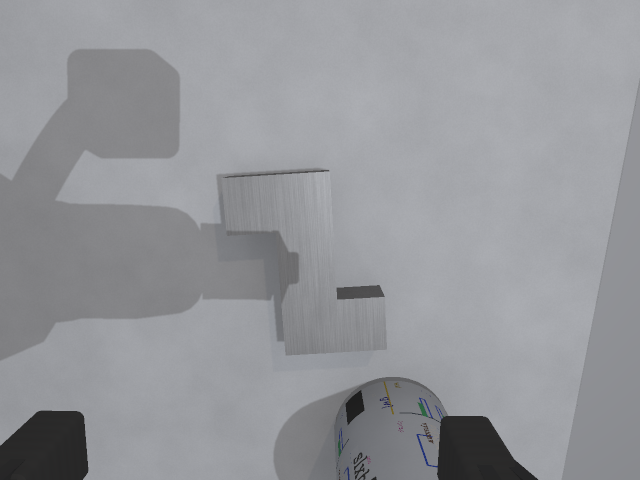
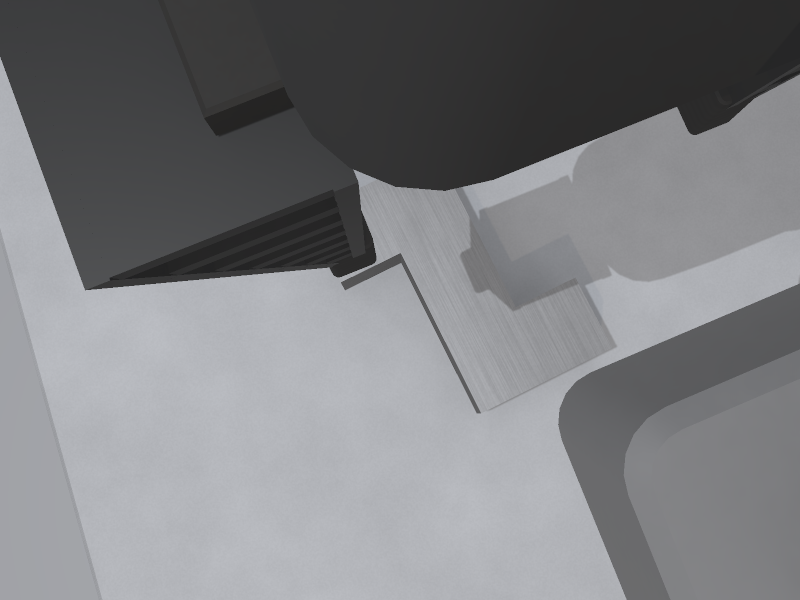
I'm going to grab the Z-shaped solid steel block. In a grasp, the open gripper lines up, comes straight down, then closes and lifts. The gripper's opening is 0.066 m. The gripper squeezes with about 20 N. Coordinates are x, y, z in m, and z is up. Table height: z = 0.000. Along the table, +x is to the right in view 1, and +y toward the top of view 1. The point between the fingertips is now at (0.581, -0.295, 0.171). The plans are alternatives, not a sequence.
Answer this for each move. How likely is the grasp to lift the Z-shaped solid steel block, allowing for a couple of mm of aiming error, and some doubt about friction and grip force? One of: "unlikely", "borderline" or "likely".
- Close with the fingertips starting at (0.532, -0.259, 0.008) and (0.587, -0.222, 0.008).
unlikely
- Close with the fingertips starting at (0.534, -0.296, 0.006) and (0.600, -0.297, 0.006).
borderline
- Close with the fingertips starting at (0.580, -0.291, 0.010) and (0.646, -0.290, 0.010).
unlikely
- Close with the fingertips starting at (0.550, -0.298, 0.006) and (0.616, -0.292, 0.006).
likely
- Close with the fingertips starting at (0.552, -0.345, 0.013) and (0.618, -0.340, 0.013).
unlikely
